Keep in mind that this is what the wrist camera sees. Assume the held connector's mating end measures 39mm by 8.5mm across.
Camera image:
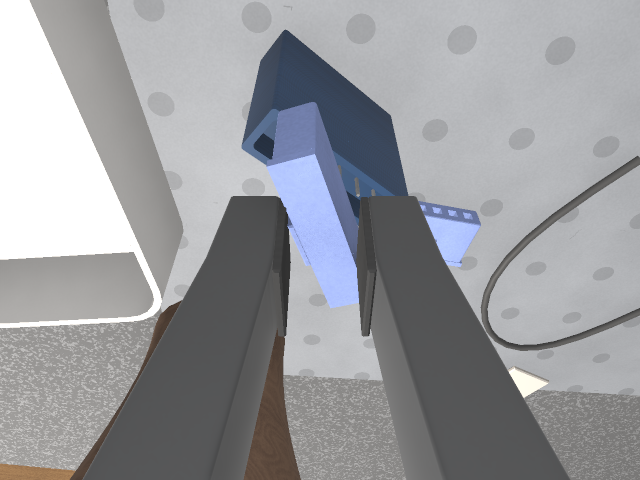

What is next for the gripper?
Twist the held connector 33° counterclockwise, as seen from its back end. Move the held connector 2 mm right and 2 mm away from the camera. Then guide it straight in.
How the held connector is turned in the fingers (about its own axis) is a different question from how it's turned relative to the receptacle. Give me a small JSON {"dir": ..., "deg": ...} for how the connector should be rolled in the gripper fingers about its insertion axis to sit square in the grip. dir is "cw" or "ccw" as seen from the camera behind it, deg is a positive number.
{"dir": "cw", "deg": 17}
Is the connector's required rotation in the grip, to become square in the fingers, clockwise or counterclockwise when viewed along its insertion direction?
Clockwise
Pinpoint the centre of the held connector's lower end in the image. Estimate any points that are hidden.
(323, 179)
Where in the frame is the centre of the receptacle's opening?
(330, 179)
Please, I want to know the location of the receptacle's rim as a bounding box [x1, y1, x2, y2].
[251, 118, 402, 230]
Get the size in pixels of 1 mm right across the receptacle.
4.2
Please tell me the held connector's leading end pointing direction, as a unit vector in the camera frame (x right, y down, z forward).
[0.00, -0.67, 0.74]
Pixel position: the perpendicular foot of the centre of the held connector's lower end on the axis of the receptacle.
(330, 185)
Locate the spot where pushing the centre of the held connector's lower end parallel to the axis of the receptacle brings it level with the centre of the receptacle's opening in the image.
(323, 173)
